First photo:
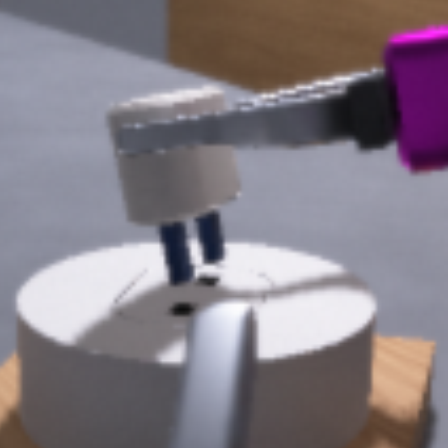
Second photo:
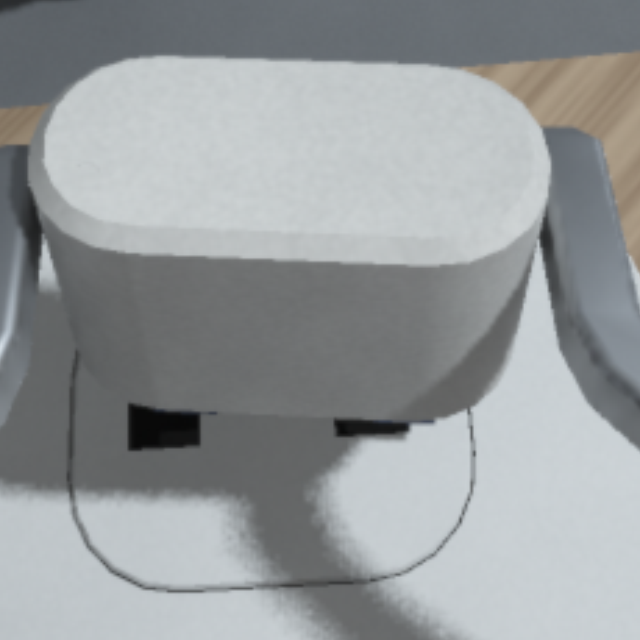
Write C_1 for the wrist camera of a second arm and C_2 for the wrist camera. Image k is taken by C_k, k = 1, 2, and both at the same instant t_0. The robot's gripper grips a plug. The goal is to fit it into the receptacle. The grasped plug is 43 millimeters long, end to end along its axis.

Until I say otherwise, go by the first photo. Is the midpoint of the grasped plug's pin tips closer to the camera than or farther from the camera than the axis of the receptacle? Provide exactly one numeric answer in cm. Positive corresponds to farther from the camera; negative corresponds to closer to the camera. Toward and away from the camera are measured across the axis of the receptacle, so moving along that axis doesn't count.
0.34
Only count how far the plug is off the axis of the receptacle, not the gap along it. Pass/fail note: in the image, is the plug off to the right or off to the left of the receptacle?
Off to the right
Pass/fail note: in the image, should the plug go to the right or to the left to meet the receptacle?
To the left
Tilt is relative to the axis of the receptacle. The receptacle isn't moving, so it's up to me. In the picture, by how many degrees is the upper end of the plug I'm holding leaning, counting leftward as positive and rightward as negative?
11°
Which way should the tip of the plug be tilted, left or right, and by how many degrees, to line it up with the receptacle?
Left, 11 degrees
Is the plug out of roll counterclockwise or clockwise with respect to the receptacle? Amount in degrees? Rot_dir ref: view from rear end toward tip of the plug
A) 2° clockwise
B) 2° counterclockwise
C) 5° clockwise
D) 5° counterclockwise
C
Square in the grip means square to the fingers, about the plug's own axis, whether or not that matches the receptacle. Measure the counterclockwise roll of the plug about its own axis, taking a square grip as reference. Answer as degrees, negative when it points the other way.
-5
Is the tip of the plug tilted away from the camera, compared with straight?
No
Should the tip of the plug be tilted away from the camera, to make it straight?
Yes
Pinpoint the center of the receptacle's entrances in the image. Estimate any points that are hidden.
(195, 294)
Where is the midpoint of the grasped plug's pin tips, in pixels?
(199, 271)
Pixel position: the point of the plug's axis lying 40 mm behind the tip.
(168, 109)
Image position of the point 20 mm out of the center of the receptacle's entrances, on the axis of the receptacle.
(197, 215)
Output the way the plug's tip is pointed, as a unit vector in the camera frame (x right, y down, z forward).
[0.15, 0.97, 0.19]
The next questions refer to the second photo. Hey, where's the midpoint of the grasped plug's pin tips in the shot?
(295, 402)
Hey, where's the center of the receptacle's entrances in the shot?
(266, 415)
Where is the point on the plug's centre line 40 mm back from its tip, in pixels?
(287, 167)
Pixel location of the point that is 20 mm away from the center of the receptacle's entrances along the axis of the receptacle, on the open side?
(239, 366)
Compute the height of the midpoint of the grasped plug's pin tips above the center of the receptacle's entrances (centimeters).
0.45 cm
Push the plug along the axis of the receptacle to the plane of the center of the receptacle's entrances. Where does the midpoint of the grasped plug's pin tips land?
(299, 412)
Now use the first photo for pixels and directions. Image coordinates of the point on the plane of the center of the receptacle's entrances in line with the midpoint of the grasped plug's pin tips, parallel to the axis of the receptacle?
(199, 289)
